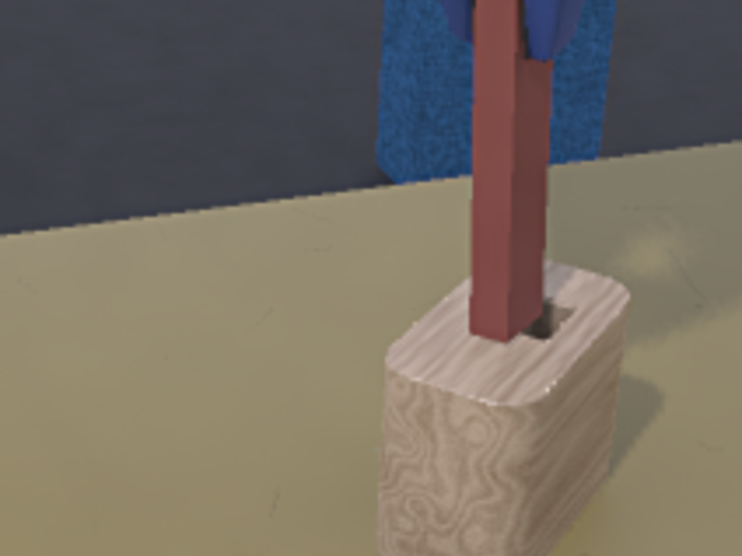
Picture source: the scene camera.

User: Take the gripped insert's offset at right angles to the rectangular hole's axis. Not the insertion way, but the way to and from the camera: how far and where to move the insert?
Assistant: 5.3 mm farther from the camera
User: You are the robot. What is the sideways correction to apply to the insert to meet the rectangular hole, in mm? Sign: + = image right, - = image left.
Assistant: +7.2 mm
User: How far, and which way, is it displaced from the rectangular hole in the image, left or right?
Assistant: 7.2 mm left
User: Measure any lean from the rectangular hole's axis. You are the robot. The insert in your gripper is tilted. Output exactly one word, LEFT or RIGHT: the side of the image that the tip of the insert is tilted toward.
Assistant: RIGHT
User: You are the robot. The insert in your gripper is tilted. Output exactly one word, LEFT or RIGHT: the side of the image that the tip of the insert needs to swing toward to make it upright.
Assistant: LEFT
